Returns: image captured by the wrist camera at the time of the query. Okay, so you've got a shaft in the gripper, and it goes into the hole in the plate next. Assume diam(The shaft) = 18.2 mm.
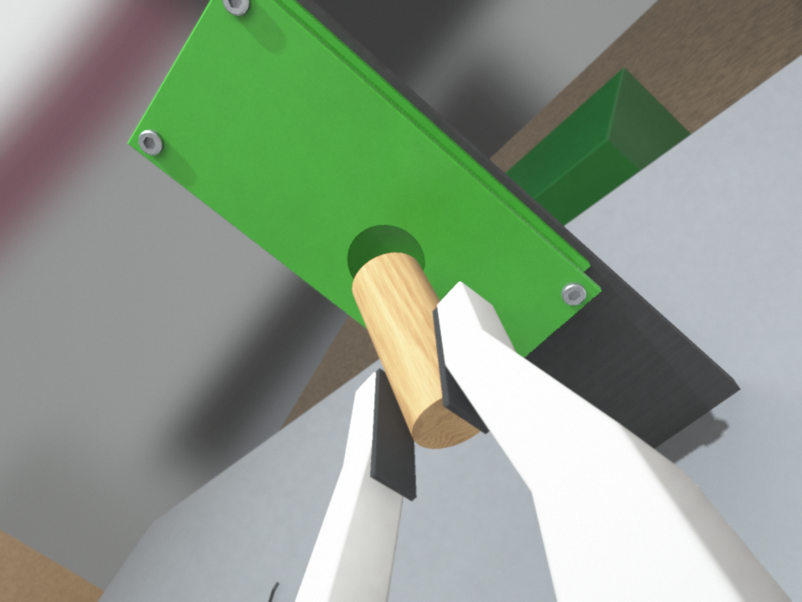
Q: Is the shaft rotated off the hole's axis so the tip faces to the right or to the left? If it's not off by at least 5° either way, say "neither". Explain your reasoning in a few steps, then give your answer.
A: Tip at [387, 282]
30 mm back along its center line: [430, 370]
If it were straight, that would be at [367, 343]
The difference has a component of 69.8 px to the right
At about 4.79 px/mm, that's 69.8 / 4.79 = 14.6 mm
Its rear end leans asin(14.6 / 30) = 29° that way, so its tip points to the left
So: left

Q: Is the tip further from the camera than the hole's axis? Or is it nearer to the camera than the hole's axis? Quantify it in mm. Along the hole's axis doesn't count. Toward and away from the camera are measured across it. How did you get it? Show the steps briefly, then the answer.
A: Tip at [387, 282], hole at [385, 262]
Gap along the axis ≈ 22.0 mm
Pushed straight in, it lands at [398, 250]
Its miss has a component of 15.5 px nearer to the camera
Scale that way ≈ 3.25 px/mm
Offset = 15.5 / 3.25 = 4.8 mm
So: nearer, 4.8 mm

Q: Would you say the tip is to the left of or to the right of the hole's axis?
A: right

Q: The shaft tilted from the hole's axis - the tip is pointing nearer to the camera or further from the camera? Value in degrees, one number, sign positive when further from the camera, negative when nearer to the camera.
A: -8

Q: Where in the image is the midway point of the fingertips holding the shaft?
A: [421, 351]

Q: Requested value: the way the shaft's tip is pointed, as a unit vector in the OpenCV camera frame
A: [-0.32, -0.64, 0.69]

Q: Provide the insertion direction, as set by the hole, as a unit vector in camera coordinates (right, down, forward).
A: [0.11, -0.44, 0.89]

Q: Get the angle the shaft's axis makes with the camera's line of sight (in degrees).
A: 44°
